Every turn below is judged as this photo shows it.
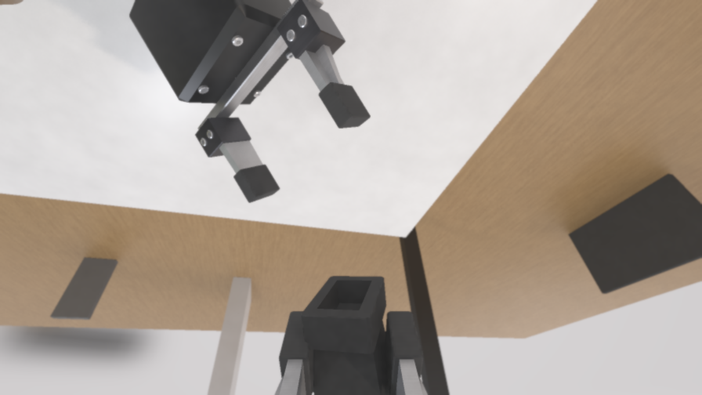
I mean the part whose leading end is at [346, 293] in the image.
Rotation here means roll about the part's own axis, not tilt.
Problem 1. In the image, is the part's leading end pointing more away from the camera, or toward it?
Toward
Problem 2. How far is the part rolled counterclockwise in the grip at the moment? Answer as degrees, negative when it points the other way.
-15
